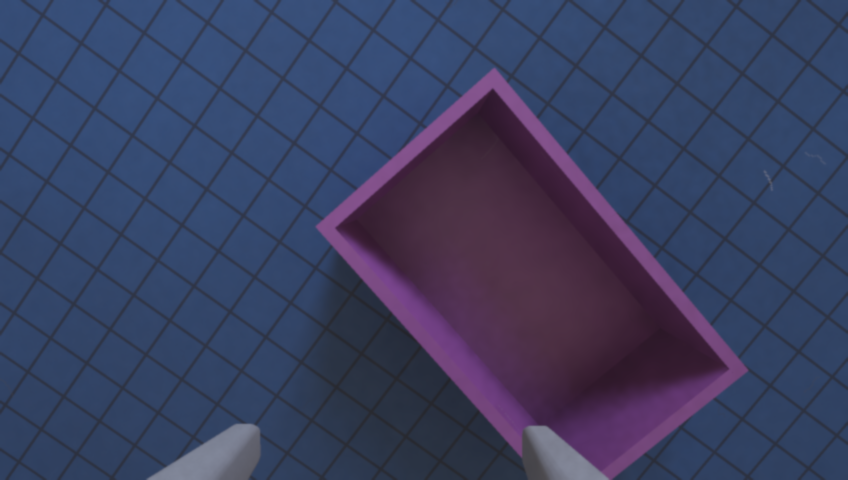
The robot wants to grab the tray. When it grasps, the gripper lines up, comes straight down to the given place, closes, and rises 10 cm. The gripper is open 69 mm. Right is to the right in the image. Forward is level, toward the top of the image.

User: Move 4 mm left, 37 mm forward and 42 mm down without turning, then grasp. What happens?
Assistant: It's held firmly, and lifts cleanly.
